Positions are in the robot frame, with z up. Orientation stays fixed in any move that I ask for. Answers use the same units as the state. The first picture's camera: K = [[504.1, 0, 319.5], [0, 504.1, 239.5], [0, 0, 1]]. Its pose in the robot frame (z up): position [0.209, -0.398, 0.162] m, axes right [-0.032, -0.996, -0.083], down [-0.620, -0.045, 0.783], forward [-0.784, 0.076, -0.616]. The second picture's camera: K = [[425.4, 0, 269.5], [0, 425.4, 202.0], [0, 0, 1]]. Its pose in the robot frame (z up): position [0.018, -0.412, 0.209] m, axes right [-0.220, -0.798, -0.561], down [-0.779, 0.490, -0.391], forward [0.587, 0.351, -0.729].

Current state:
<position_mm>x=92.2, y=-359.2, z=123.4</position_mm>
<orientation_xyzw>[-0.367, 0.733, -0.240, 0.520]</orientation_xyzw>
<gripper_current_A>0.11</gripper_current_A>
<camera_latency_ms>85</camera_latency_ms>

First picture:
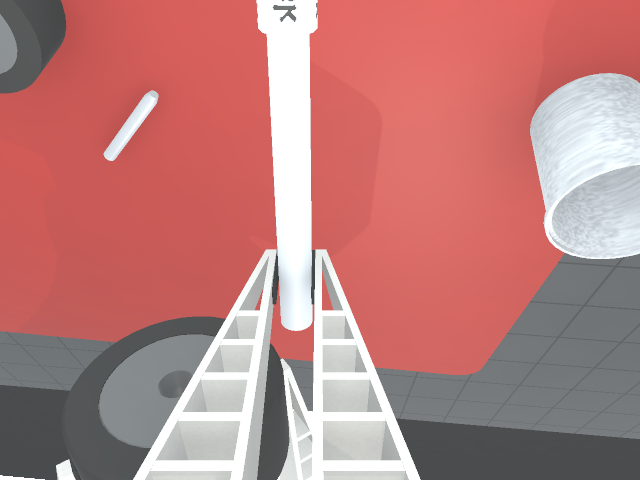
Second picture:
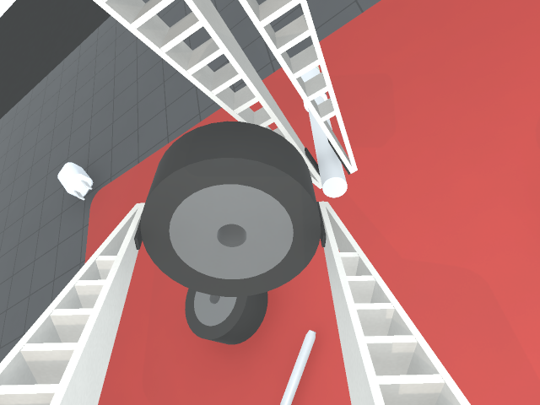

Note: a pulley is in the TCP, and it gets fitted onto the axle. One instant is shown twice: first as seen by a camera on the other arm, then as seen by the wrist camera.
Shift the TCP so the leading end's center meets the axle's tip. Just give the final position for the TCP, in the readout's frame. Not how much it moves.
x=88.5, y=-384.2, z=103.4
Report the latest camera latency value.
85 ms
